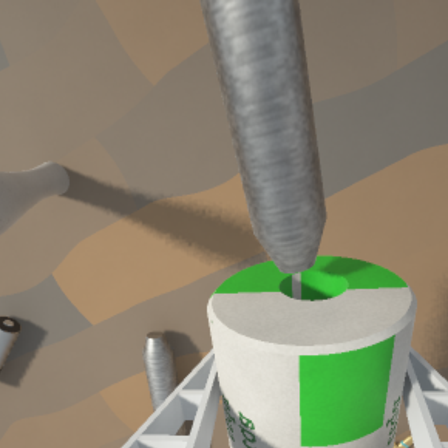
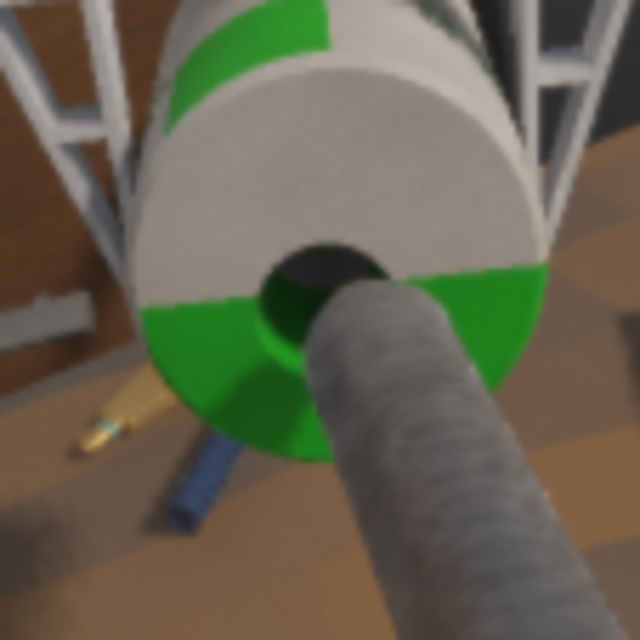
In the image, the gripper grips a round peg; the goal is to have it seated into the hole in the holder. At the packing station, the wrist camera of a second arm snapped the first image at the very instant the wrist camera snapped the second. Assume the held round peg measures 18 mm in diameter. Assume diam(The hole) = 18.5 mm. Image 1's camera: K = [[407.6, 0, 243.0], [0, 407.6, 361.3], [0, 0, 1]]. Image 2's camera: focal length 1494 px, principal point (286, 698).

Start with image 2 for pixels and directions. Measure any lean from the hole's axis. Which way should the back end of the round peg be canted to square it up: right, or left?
It should be canted left.
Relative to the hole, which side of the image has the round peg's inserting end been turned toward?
Left
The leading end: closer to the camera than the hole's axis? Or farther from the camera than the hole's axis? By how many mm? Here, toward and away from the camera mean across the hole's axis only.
Closer, 2 mm
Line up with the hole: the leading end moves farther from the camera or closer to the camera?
Farther
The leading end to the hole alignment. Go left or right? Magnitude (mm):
Left, 4 mm
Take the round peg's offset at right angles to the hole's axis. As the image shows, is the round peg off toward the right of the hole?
Yes
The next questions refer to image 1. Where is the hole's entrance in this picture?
(313, 284)
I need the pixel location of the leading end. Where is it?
(297, 265)
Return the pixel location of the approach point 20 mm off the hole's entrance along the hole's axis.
(313, 208)
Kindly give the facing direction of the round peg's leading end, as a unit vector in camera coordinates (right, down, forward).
[0.24, 0.81, 0.54]
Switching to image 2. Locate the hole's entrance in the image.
(327, 313)
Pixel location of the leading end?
(360, 316)
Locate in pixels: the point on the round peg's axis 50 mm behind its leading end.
(458, 532)
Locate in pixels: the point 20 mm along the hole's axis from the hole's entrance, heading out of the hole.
(331, 386)
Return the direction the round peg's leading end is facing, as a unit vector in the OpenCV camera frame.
[-0.15, -0.61, 0.78]
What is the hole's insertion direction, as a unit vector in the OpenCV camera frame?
[0.00, -0.62, 0.78]
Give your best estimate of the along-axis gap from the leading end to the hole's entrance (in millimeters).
7 mm
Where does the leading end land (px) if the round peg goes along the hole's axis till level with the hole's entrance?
(358, 294)
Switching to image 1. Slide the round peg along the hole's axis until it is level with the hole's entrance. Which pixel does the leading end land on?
(297, 288)
